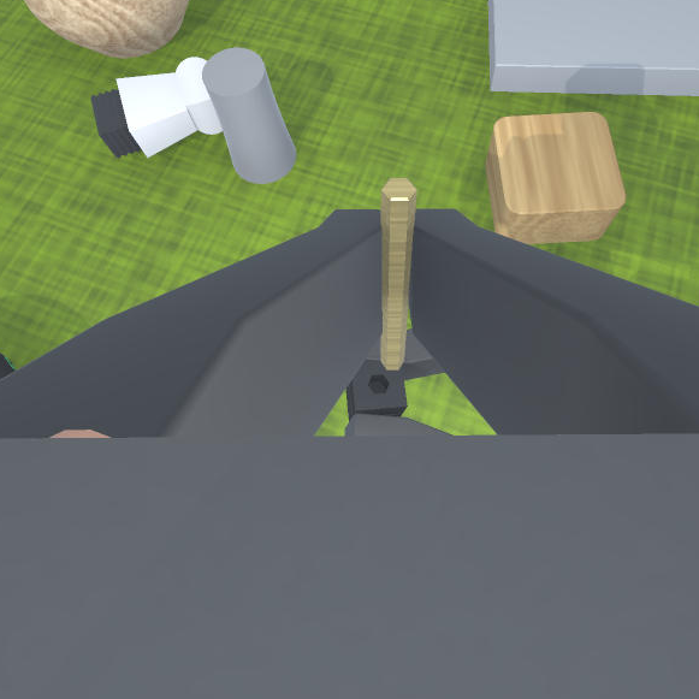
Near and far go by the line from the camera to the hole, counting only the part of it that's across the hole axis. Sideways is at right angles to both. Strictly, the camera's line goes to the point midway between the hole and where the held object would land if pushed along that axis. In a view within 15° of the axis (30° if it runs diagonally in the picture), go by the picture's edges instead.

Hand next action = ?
Swing the gripped object's tail end 10° right and 5° closer to the camera, pivoting on its tip. Turn it 7° counterclockwise, as seen from its tail end. Shift the gripped object 1 mm left and 1 mm farther from the camera. Then guide it straight in.
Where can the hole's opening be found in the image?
(378, 384)
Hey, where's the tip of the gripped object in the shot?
(392, 361)
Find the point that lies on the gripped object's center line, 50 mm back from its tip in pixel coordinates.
(397, 240)
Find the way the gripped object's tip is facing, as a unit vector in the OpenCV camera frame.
[0.00, 0.59, 0.81]
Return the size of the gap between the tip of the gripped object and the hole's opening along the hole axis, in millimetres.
26 mm
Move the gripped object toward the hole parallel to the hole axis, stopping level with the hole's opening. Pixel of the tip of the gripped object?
(380, 388)
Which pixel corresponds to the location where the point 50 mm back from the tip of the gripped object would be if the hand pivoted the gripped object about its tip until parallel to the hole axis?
(430, 274)
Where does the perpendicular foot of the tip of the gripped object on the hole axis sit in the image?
(390, 355)
